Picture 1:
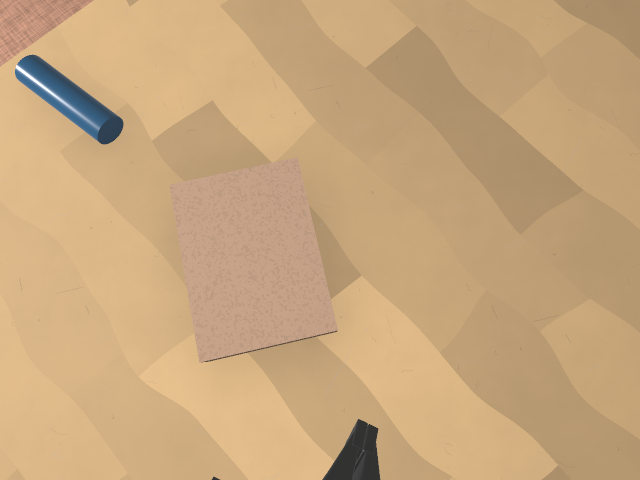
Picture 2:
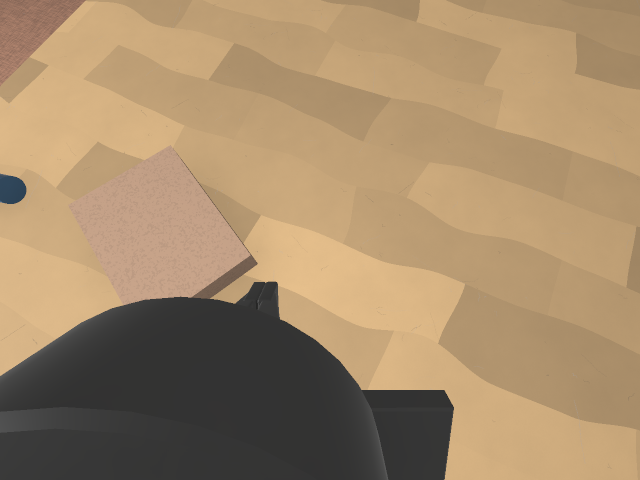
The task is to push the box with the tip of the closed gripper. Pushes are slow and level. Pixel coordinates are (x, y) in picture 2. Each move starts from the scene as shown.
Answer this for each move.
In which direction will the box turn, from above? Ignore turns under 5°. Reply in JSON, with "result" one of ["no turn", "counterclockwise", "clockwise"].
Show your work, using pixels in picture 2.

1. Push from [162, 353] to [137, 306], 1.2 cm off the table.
Center of mass: [165, 235]
Looking along the push, its line passes 4.9 cm left of the center of mass.
Pushing on the left turns it clockwise.
Answer: {"result": "clockwise"}

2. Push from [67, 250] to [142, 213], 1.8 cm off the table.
Center of mass: [165, 235]
Looking along the push, its line passes 2.9 cm left of the center of mass.
Pushing on the left turns it clockwise.
Answer: {"result": "clockwise"}

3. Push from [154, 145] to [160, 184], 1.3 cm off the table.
Center of mass: [165, 235]
Looking along the push, its line passes 0.2 cm left of the center of mass.
That leaves almost no lever to turn it.
Answer: {"result": "no turn"}

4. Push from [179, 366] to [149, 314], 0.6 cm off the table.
Center of mass: [165, 235]
Looking along the push, its line passes 4.7 cm left of the center of mass.
Pushing on the left turns it clockwise.
Answer: {"result": "clockwise"}

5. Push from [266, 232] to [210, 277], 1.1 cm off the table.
Center of mass: [165, 235]
Looking along the push, its line passes 5.7 cm left of the center of mass.
Pushing on the left turns it clockwise.
Answer: {"result": "clockwise"}
